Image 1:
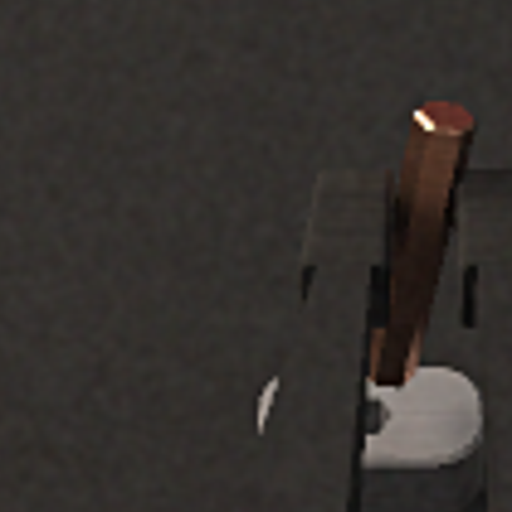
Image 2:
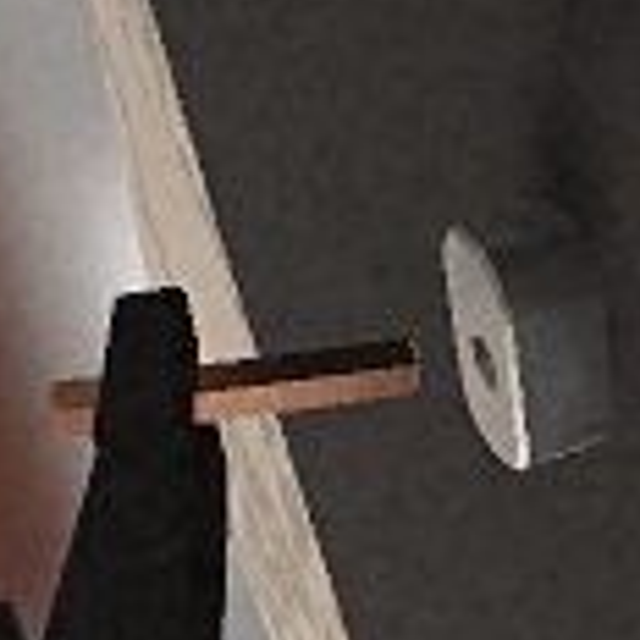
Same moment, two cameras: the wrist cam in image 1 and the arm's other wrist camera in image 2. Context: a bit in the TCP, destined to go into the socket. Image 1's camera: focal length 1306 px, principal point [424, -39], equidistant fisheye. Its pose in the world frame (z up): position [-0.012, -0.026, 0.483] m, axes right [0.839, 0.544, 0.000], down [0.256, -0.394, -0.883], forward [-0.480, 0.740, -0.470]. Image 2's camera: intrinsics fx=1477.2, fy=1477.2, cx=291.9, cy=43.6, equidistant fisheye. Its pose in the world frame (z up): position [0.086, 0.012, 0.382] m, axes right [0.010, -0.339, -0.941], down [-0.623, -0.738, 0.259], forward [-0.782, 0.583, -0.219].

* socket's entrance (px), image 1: [364, 415]
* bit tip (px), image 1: [387, 372]
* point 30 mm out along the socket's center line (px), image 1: [358, 278]
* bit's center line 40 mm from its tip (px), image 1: [434, 164]
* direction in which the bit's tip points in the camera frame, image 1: [-0.18, 0.89, 0.42]
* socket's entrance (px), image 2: [484, 362]
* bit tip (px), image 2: [411, 364]
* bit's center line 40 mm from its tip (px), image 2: [116, 403]
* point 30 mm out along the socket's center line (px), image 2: [279, 431]
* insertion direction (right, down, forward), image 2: [0.94, -0.26, 0.22]
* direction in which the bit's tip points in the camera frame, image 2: [0.97, -0.08, 0.24]
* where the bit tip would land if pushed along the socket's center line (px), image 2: [482, 340]
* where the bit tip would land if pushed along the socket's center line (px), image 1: [388, 416]
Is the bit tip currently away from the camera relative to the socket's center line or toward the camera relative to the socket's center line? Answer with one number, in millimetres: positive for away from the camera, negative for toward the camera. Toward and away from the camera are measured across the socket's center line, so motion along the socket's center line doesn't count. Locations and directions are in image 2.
-2
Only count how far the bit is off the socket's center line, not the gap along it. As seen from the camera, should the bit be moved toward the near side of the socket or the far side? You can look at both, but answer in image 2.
far
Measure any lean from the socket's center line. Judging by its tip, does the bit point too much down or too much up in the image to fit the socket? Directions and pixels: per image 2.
down
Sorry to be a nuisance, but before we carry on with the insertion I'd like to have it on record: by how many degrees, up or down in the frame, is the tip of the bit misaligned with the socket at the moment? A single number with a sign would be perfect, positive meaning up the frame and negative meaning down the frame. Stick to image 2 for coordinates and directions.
-10°
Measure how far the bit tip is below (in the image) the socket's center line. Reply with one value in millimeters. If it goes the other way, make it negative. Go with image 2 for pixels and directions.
-3
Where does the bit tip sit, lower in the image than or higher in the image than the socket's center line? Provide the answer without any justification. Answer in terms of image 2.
higher
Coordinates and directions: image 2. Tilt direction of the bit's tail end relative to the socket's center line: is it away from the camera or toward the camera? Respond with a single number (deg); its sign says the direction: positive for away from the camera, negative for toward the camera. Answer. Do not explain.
-4
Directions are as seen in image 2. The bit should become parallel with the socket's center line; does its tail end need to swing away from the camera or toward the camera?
away
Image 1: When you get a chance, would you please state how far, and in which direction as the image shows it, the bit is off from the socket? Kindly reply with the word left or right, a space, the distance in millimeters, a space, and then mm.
right 4 mm
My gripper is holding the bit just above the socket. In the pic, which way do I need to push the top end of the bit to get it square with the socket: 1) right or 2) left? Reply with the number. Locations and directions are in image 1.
2
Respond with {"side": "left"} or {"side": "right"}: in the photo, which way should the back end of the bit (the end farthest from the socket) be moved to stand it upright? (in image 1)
{"side": "left"}
